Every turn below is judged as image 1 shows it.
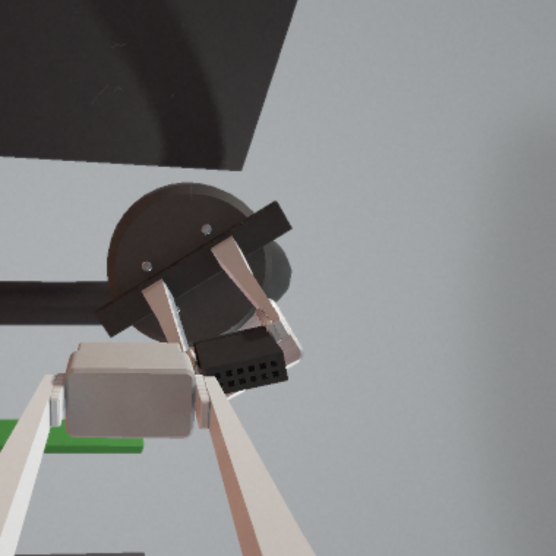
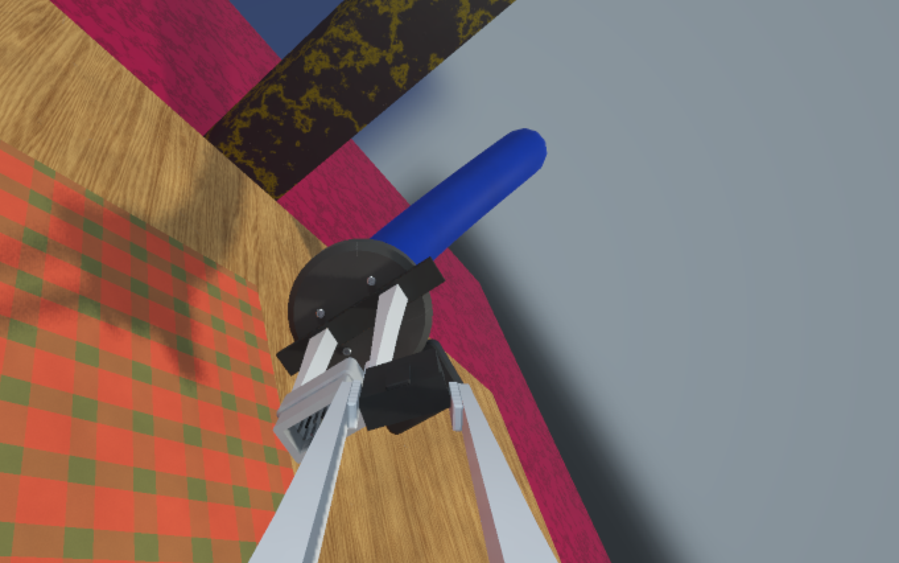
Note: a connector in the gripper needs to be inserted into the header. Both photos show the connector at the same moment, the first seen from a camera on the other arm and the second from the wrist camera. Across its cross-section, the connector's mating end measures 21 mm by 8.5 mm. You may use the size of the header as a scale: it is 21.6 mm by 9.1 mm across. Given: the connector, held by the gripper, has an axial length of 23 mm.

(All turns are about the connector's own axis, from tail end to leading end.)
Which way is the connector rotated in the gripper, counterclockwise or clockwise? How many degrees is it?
19° clockwise
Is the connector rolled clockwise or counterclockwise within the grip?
clockwise
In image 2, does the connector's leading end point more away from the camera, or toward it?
away
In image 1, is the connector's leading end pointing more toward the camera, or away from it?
toward
